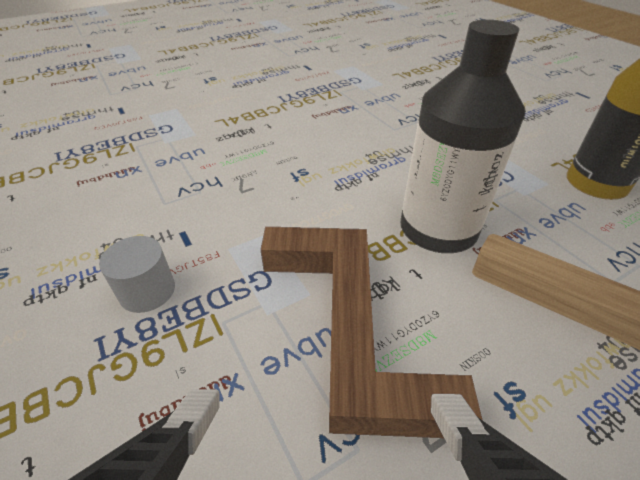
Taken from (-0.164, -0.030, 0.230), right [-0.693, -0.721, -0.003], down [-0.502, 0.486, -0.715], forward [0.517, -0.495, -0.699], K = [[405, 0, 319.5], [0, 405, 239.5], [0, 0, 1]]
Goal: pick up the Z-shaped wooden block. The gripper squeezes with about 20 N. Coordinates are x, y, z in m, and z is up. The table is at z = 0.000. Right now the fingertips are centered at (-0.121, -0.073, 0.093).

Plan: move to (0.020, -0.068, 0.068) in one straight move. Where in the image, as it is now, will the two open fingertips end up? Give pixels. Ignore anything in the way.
(78, 248) and (207, 250)

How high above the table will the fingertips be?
0.068 m

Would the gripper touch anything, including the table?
No
